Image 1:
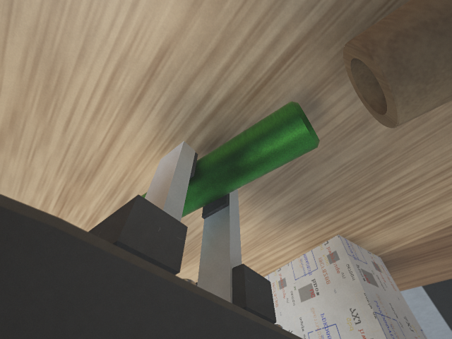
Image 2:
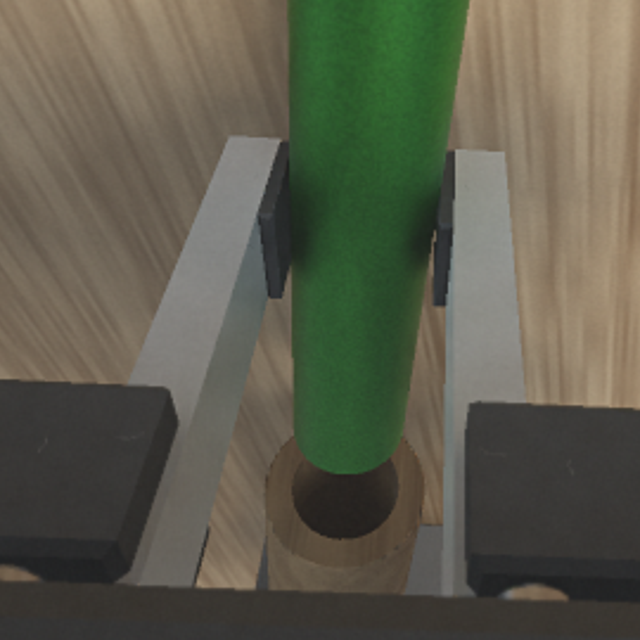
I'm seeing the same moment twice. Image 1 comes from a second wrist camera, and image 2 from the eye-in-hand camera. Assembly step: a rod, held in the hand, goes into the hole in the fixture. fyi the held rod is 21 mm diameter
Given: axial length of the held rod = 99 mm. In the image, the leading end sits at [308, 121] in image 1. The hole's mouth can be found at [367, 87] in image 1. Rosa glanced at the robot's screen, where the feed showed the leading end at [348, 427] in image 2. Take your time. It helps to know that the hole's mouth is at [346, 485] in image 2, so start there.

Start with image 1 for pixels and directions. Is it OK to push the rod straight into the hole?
Yes. It's lined up and straight, so guide it straight in.
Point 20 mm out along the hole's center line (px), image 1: [313, 118]
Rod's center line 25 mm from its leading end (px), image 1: [254, 152]
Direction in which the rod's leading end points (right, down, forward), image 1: [0.80, -0.46, -0.38]
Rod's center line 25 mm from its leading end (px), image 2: [354, 346]
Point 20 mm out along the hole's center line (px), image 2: [350, 433]
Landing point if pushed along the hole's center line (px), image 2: [344, 485]
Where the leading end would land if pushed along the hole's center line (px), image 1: [367, 88]
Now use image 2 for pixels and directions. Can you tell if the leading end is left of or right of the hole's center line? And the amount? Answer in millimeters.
0.3 mm left
